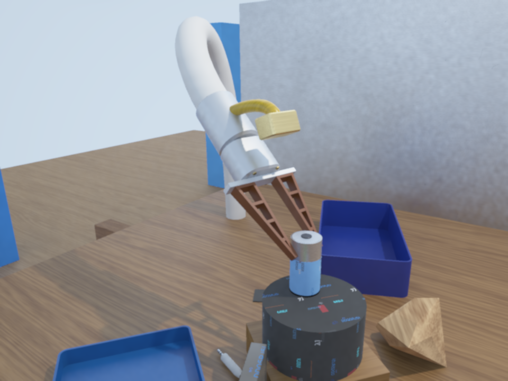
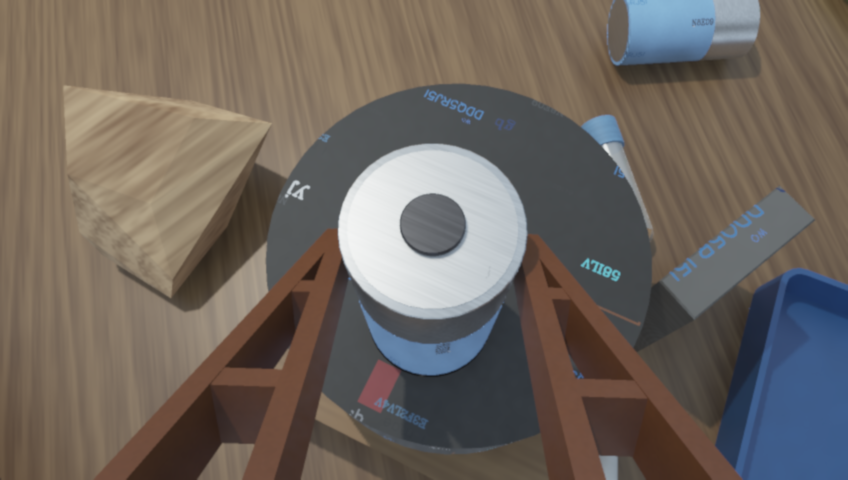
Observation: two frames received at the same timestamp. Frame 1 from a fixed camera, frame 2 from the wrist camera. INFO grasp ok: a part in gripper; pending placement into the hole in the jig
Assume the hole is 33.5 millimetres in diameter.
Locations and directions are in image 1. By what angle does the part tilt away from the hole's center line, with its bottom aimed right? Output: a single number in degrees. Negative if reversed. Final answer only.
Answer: 0
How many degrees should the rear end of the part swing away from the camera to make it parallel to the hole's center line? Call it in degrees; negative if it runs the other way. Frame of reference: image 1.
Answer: 0
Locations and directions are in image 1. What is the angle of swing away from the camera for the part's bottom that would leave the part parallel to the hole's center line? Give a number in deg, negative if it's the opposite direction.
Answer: 0
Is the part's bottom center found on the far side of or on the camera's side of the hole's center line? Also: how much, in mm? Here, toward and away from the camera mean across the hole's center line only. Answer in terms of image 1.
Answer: 0 mm
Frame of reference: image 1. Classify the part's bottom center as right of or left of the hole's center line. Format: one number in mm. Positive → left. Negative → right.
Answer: 0
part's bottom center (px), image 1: (304, 287)
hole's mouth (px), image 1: (304, 289)
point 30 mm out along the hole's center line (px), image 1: (305, 264)
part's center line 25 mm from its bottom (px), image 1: (305, 267)
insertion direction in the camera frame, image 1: [0.01, 0.95, 0.30]
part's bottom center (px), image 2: (430, 312)
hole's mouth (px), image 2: (429, 314)
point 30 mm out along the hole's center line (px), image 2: (430, 282)
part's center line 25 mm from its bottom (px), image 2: (430, 285)
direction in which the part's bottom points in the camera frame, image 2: [0.00, 0.36, 0.93]
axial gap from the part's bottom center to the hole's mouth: 2 mm
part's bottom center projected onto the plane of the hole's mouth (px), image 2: (430, 314)
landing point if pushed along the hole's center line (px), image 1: (304, 289)
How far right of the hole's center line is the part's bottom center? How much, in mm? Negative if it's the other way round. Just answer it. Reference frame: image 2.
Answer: 0
